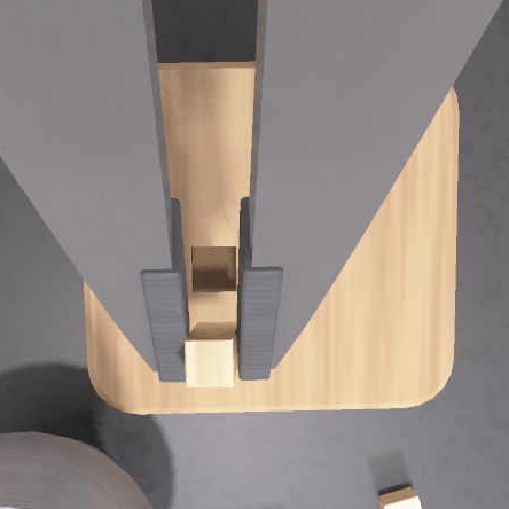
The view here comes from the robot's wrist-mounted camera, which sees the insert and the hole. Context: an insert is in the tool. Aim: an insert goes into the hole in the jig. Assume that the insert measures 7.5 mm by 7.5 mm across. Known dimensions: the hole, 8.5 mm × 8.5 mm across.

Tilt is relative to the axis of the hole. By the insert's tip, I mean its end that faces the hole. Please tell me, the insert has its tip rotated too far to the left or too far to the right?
Too far to the right.
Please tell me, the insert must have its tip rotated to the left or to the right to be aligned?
To the left.
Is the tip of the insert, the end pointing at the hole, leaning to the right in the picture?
Yes
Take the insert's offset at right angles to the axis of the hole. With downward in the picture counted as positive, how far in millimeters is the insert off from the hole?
+13 mm
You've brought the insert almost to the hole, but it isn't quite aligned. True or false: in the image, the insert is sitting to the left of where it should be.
False
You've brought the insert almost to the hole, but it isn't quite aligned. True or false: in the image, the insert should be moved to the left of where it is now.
True
